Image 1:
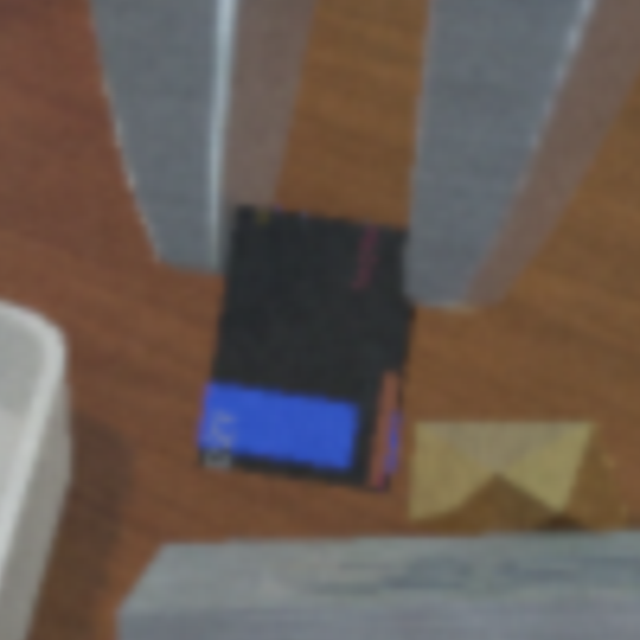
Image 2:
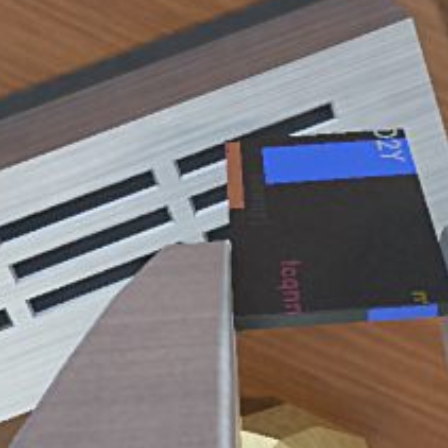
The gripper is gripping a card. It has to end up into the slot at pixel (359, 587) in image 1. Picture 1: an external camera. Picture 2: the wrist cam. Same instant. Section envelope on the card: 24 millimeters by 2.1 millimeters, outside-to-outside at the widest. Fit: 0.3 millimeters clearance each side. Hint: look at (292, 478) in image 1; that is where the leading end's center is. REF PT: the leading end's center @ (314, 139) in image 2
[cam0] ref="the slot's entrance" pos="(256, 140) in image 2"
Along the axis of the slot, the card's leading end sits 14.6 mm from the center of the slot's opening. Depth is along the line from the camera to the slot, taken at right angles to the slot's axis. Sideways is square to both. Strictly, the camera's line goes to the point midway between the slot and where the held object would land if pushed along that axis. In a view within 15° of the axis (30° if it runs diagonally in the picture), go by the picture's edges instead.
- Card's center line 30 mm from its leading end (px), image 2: (343, 303)
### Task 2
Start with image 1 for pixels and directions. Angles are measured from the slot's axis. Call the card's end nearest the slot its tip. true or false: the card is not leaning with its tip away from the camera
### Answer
true
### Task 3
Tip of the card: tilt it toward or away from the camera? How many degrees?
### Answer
Away, 6°
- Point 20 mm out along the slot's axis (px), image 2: (282, 209)
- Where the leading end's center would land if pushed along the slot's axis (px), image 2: (292, 95)
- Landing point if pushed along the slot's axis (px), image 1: (294, 597)
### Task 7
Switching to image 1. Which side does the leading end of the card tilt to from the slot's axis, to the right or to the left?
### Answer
Left
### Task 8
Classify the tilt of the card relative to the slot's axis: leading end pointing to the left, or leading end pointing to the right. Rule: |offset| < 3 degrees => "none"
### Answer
Left
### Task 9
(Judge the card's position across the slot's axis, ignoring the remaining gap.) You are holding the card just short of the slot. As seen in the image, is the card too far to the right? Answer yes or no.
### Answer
No
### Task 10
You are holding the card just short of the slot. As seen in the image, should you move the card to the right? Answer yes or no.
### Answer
Yes
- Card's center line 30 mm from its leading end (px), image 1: (329, 233)
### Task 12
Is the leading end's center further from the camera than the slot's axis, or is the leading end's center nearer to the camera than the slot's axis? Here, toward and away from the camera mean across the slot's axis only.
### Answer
Nearer
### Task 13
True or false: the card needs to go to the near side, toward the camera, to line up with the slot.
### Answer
False
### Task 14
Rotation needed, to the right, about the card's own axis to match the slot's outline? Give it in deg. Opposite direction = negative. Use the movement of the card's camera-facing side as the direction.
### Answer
14
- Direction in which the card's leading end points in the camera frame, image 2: [-0.05, -0.46, 0.89]
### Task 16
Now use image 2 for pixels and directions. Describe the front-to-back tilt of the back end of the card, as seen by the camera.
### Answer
Leaning away from the camera
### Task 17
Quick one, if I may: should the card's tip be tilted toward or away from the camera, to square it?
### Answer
Away
